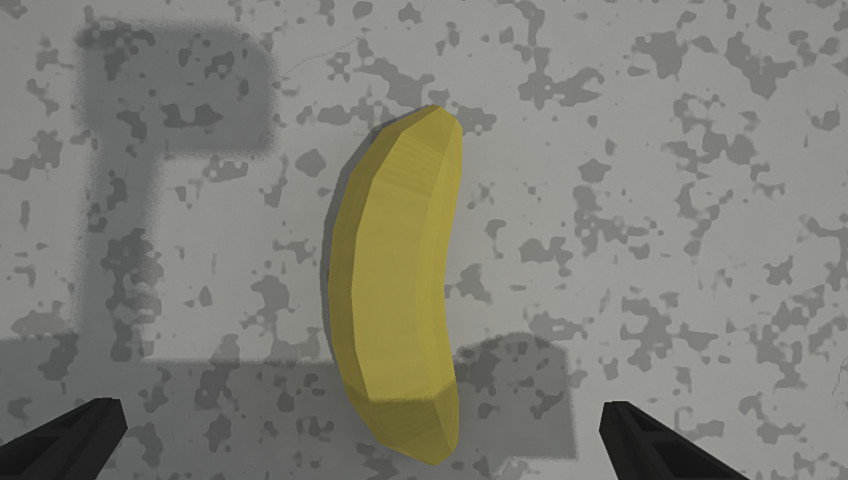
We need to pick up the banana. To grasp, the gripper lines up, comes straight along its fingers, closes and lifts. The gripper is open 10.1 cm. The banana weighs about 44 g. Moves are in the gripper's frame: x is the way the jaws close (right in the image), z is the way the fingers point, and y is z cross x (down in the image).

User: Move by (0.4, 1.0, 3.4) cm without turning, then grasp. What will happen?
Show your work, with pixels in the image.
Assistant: Open fingertips: (206, 353) and (574, 356)
Their height above the table: 0.9 cm
Way in: clear.
The fingers overlap it by 1.9 cm from their tips.
Width at the pads: 3.1 cm
Once gripped, the pads press on it about 10° from head-on.
Weight: about 44 g
Center of mass: (399, 286)
The pads can hold that.
Answer: It's held firmly, and lifts cleanly.
